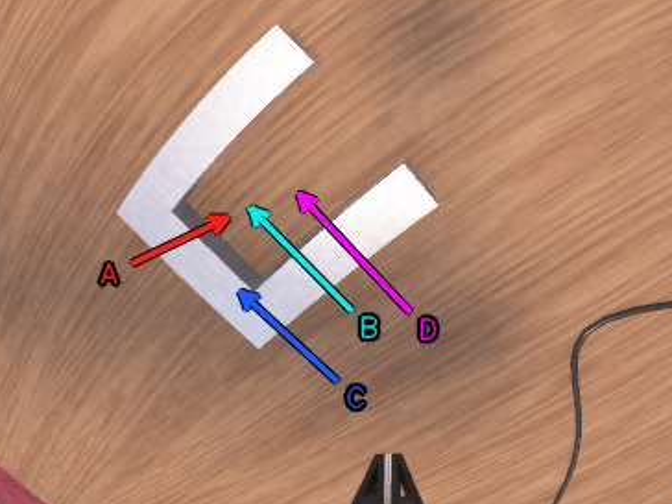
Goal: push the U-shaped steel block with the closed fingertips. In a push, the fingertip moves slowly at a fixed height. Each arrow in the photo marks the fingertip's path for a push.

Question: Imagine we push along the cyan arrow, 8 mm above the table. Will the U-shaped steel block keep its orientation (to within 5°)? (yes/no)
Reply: yes
